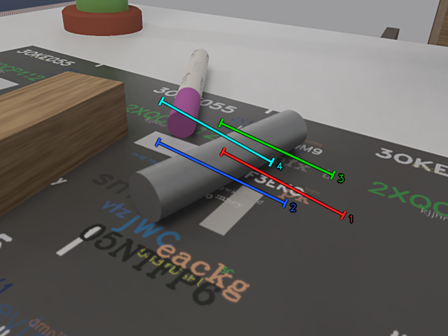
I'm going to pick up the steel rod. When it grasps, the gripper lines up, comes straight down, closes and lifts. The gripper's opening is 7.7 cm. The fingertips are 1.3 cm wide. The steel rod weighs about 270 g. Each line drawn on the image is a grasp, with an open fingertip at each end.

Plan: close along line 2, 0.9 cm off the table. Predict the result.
It's held firmly, and lifts cleanly.
